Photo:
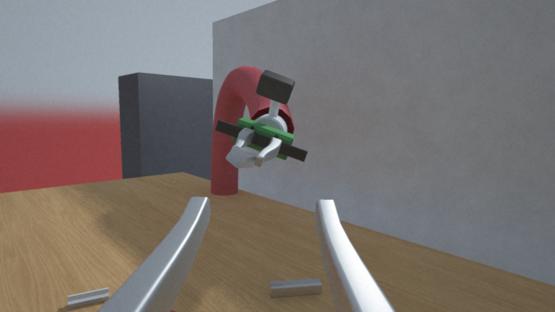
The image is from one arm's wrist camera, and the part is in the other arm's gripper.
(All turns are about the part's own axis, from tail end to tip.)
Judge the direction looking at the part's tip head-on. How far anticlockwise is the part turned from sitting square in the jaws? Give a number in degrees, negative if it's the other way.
-19.0

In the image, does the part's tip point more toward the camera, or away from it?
toward
